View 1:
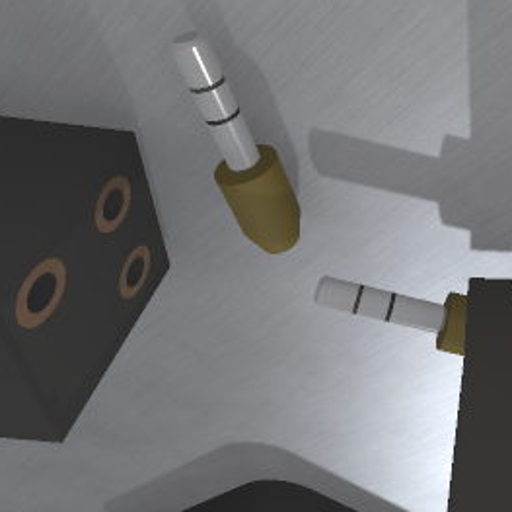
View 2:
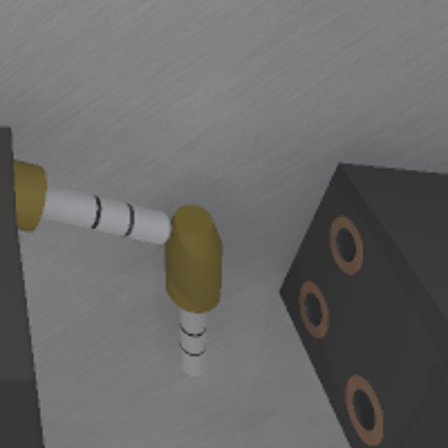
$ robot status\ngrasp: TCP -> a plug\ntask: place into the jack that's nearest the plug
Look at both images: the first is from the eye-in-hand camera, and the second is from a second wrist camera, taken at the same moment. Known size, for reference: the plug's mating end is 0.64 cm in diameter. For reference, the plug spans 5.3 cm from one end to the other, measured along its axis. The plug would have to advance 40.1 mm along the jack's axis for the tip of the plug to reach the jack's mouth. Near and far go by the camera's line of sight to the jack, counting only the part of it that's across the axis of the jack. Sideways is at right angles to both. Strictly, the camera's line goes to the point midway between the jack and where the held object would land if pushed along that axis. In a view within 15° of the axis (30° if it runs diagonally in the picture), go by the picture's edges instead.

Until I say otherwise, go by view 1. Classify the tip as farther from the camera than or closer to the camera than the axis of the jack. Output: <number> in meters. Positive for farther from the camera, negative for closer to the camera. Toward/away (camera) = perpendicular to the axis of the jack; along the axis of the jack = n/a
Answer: -0.0005

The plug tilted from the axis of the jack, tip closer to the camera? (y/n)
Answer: Yes

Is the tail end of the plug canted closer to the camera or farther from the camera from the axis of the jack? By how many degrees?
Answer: 8 deg farther

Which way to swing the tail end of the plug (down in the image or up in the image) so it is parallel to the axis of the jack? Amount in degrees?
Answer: 7 deg up

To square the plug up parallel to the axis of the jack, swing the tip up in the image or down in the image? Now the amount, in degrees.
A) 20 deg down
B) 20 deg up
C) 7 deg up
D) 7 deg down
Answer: D
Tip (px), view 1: [316, 289]
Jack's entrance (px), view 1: [135, 271]
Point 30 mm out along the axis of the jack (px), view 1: [271, 286]
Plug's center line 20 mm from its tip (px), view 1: [402, 309]
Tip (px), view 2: [165, 229]
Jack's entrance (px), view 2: [345, 244]
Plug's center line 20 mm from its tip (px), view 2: [79, 208]
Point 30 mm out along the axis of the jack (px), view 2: [212, 231]
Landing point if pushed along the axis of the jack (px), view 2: [344, 246]
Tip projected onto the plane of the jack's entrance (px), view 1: [134, 269]
